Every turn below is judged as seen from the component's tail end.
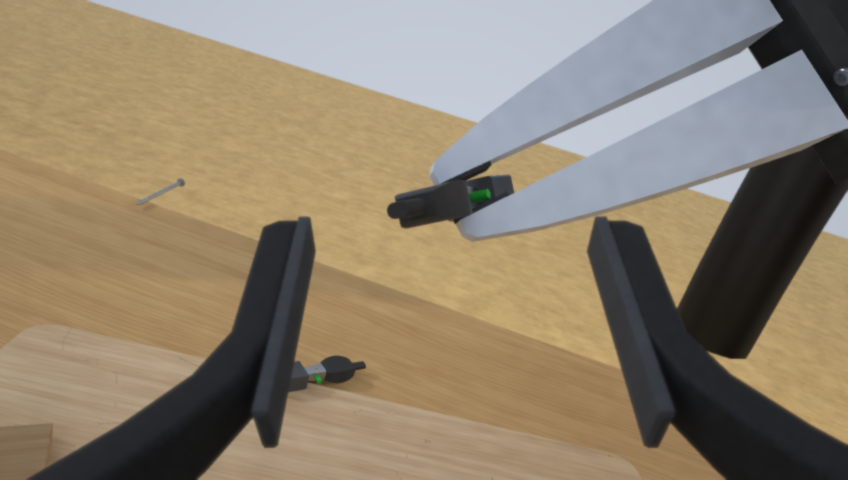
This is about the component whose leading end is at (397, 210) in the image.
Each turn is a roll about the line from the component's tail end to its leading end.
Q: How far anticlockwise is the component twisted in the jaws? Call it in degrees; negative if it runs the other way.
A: 19

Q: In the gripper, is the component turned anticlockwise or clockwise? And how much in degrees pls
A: 19° anticlockwise
